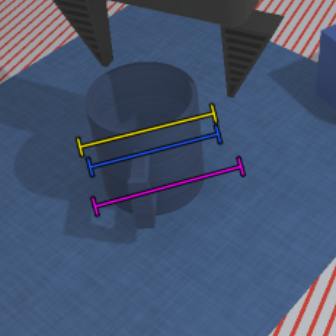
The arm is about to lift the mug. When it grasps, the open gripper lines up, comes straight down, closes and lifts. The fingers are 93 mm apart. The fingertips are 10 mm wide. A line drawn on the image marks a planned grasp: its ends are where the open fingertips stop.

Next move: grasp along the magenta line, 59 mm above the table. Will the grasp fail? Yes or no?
Yes
